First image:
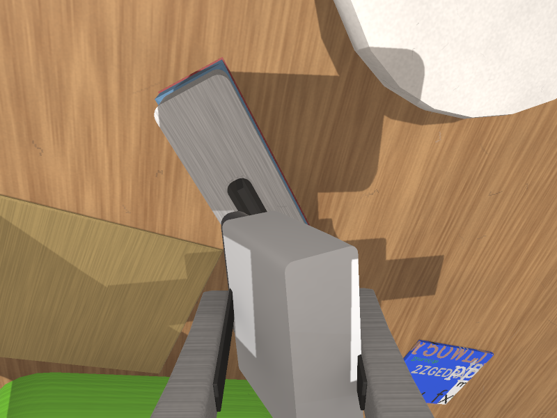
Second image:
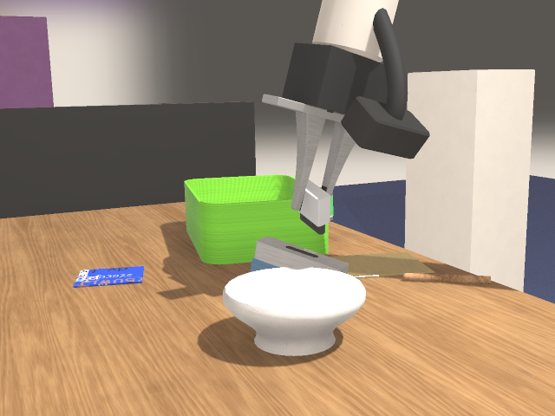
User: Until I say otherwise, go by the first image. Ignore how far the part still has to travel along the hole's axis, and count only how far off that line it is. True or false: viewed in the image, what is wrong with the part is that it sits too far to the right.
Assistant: False
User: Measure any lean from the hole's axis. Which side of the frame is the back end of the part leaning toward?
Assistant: Right
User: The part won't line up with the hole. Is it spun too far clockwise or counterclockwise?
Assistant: It's spun 24° too far clockwise.
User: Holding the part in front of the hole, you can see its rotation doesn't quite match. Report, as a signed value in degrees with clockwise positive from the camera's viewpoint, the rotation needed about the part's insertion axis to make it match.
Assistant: -24 degrees
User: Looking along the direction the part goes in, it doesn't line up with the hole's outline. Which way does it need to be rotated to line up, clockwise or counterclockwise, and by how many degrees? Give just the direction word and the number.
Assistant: counterclockwise 24
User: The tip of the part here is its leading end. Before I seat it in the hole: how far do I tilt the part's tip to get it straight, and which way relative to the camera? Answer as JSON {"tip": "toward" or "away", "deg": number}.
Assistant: {"tip": "toward", "deg": 7}
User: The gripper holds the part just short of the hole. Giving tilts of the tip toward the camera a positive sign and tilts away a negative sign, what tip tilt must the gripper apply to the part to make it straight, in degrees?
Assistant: +7°
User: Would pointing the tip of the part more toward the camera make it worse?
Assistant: No
